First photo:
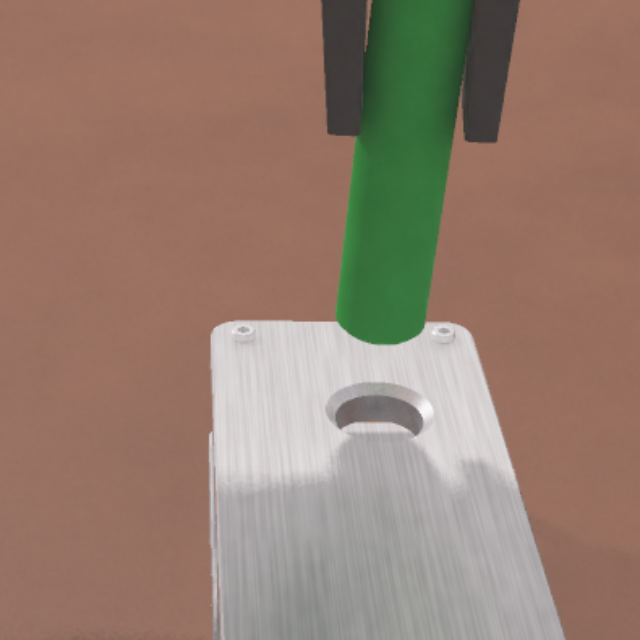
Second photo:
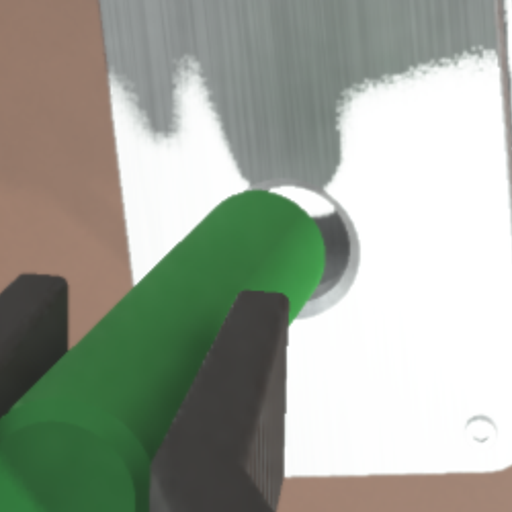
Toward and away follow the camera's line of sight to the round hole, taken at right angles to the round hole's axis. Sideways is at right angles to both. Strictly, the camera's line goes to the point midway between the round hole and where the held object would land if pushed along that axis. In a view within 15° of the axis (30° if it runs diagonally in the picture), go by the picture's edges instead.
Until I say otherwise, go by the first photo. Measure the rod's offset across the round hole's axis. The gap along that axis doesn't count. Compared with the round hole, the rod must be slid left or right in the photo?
Right
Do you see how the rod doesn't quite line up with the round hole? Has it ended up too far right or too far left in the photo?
It's ended up too far left.
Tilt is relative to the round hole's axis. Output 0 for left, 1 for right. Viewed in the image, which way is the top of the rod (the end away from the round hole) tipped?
1
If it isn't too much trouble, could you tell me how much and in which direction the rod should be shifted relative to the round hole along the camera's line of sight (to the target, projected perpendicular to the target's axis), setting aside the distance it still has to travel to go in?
8 mm away from the camera
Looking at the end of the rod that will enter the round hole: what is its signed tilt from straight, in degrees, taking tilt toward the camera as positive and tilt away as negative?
-2°
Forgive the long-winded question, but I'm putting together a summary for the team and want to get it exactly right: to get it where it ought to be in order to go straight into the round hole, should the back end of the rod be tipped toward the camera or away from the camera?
Away
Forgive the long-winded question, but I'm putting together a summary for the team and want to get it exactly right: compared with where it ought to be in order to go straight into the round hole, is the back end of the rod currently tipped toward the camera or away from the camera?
Toward
